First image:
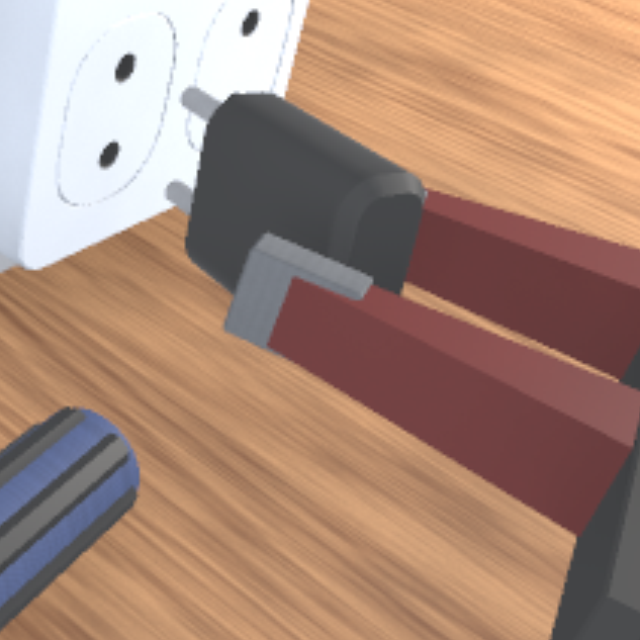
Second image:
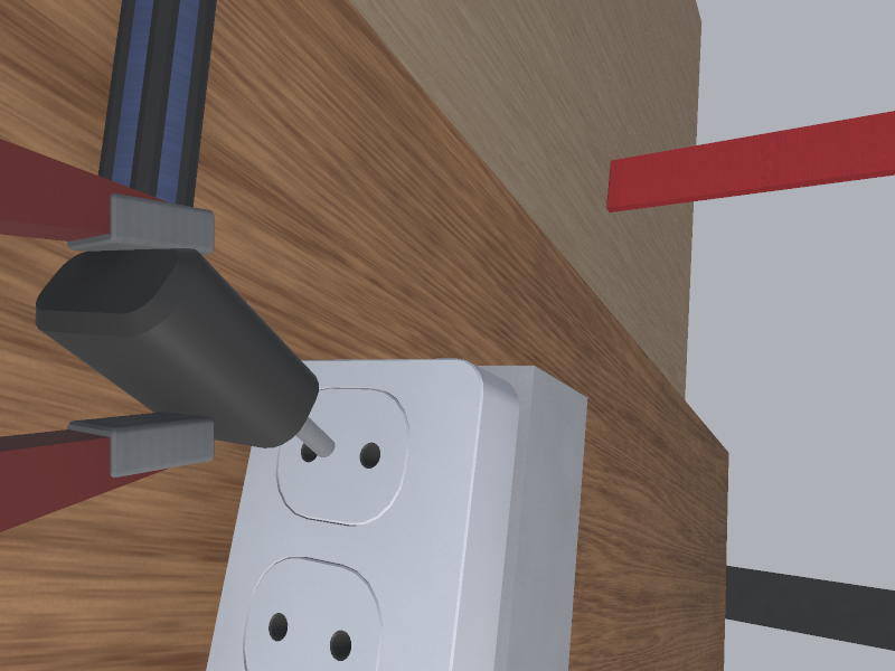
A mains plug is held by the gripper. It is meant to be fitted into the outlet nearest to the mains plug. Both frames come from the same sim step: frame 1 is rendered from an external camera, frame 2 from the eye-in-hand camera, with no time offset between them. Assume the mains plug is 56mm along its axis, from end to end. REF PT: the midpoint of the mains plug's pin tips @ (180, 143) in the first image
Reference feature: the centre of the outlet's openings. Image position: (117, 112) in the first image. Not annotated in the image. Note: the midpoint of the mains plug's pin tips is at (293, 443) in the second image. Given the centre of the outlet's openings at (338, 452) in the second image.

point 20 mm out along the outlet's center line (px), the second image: (278, 440)
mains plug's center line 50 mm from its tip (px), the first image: (352, 262)
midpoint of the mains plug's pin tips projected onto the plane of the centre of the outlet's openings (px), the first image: (117, 111)
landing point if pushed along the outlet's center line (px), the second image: (339, 453)

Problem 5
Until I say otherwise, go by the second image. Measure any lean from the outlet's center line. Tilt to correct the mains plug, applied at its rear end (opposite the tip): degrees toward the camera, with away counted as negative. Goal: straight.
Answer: -4°

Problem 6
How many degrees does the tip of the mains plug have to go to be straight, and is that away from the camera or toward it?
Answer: 4°, toward the camera
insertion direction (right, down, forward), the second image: [0.51, 0.28, 0.81]

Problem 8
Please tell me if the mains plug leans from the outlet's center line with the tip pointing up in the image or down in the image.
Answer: down
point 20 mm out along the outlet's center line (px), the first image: (198, 153)
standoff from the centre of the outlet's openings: 16 mm
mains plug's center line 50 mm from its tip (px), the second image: (129, 302)

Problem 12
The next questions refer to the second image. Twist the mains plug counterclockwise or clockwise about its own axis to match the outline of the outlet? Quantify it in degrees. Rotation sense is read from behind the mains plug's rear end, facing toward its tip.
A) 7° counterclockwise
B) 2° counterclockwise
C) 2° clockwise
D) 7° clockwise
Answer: B
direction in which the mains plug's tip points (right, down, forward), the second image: [0.36, 0.59, 0.72]
